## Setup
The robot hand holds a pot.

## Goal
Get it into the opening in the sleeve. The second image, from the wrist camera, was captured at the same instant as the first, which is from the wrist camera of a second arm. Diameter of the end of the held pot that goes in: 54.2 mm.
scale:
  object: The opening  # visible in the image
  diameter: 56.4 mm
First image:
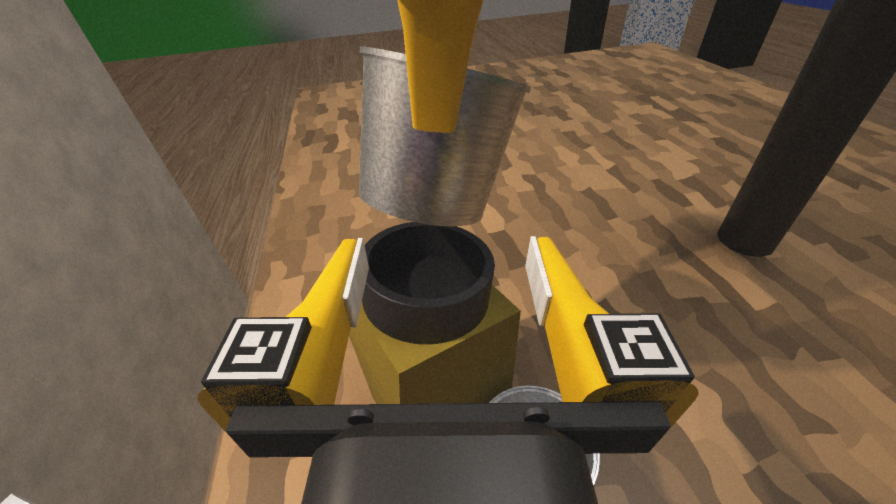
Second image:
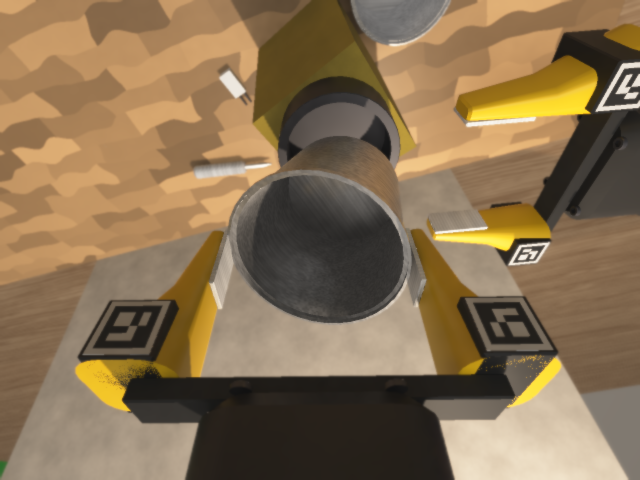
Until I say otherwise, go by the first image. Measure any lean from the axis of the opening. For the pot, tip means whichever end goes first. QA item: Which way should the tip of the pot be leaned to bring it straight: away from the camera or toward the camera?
The tip should be leaned 13° away from the camera.
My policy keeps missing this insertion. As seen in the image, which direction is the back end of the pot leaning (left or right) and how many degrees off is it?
Right, 9 degrees
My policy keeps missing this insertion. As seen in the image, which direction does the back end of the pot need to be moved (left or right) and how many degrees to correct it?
Left, 9 degrees
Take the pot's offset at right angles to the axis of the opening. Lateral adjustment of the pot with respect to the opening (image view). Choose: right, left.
Right
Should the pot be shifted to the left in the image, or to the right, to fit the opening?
It should be shifted to the right.
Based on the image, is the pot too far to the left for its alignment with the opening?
Yes
